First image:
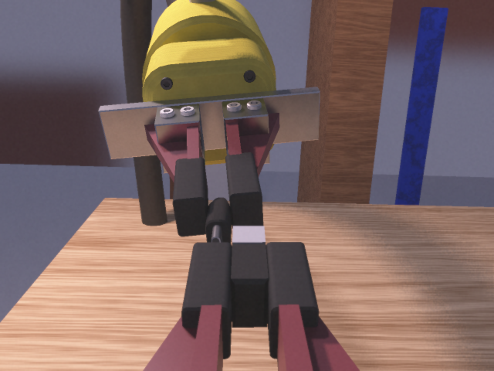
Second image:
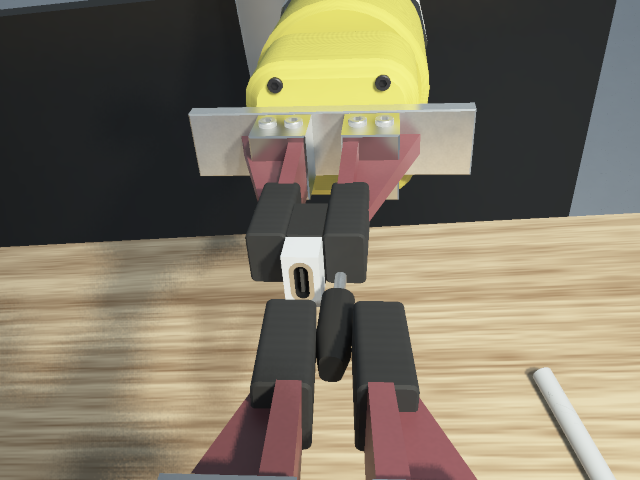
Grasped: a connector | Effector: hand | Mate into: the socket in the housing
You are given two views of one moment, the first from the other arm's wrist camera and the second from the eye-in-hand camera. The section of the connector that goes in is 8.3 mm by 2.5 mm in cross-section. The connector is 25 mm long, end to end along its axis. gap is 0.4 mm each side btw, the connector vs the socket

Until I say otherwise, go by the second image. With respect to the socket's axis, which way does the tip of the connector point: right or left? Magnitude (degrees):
0°
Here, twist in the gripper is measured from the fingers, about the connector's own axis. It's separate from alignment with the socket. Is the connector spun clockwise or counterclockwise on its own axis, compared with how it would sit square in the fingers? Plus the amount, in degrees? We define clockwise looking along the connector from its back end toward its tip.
0°
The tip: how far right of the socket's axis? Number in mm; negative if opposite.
8.8
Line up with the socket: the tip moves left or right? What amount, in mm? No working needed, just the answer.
8.8 mm left
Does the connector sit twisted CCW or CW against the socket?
It sits twisted 3° CW.
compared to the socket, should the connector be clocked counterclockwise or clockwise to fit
counterclockwise
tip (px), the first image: (216, 250)
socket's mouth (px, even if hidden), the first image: (248, 248)
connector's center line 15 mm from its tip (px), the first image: (219, 222)
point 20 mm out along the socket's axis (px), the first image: (248, 213)
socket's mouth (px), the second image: (301, 282)
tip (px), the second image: (340, 285)
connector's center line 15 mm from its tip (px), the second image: (335, 331)
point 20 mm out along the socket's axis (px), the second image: (288, 345)
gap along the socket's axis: 0.1 mm
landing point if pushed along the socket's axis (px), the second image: (340, 285)
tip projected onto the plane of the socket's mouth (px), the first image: (216, 250)
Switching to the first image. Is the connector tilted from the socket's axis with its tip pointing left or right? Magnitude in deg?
0°
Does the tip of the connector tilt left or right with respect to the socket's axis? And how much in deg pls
0°
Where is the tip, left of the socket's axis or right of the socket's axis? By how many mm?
8.8 mm left
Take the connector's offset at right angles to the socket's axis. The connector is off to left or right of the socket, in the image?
Left
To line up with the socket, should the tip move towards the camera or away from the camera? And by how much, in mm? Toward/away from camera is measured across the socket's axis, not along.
1.0 mm towards
